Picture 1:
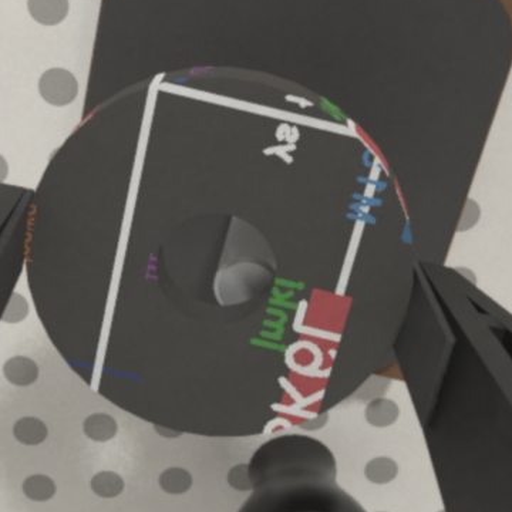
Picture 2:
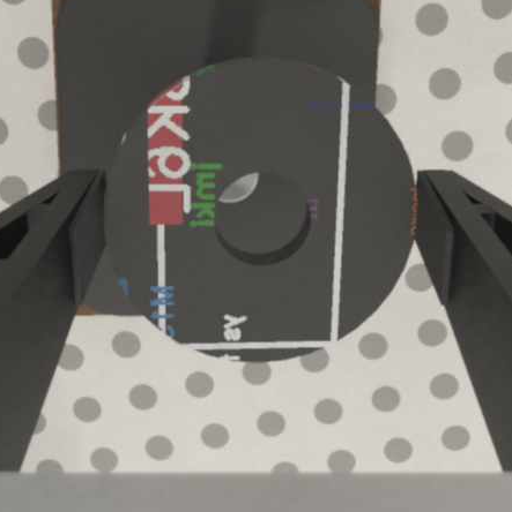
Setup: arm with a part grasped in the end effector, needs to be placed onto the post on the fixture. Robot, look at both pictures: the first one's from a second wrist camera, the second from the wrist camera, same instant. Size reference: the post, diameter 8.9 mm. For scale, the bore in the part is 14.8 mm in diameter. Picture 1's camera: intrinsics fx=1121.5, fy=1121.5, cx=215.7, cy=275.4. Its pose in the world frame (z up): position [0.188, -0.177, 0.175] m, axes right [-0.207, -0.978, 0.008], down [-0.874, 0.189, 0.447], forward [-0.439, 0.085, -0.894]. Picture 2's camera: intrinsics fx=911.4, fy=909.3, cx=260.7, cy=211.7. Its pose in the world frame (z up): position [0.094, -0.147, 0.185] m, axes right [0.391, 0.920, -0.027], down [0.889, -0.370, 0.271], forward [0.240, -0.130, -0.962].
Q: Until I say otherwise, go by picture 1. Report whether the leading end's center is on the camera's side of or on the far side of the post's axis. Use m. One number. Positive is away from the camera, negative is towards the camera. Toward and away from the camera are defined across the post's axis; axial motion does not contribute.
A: -0.005
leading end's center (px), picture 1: (220, 252)
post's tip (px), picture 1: (247, 289)
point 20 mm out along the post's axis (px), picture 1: (231, 364)
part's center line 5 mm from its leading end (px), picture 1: (216, 268)
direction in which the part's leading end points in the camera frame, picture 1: [0.10, -0.40, 0.91]
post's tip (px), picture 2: (230, 176)
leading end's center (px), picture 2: (259, 209)
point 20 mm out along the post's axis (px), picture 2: (240, 210)
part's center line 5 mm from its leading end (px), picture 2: (262, 218)
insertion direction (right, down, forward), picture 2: [-0.10, -0.27, 0.96]
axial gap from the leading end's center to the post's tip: 0.002 m
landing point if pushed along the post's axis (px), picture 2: (258, 206)
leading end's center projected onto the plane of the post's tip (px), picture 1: (221, 247)
